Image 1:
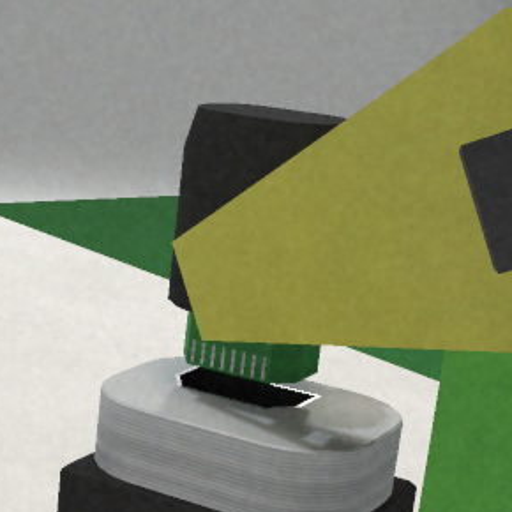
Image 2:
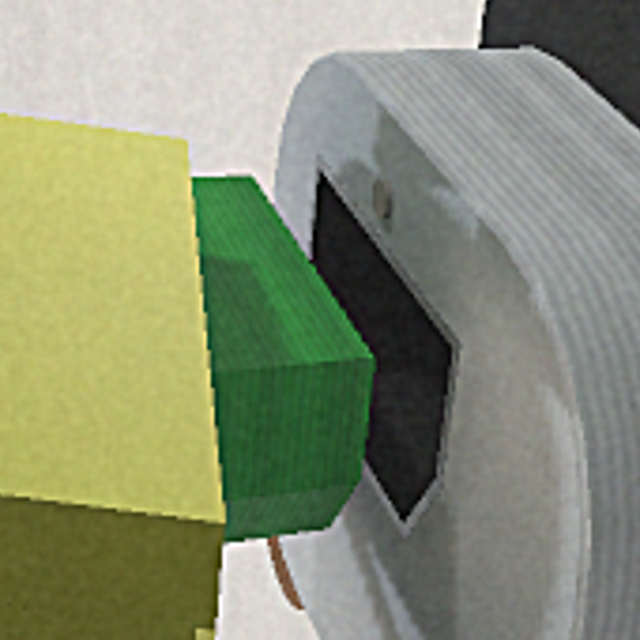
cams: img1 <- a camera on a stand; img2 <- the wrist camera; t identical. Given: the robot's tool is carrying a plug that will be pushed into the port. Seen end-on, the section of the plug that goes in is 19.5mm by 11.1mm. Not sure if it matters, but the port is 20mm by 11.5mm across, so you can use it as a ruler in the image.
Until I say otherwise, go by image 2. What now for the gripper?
It's lined up and straight, so guide it straight in.
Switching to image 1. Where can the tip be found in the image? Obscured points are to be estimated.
(242, 366)
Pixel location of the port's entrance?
(240, 388)
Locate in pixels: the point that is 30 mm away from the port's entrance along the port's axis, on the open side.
(263, 195)
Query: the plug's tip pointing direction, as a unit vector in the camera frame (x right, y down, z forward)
[-0.07, 0.96, 0.28]
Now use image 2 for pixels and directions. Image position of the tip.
(301, 357)
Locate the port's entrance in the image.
(369, 351)
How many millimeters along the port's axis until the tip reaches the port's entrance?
3.6 mm
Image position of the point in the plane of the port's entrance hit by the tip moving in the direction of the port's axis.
(369, 350)
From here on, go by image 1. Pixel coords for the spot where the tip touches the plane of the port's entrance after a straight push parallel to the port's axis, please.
(240, 388)
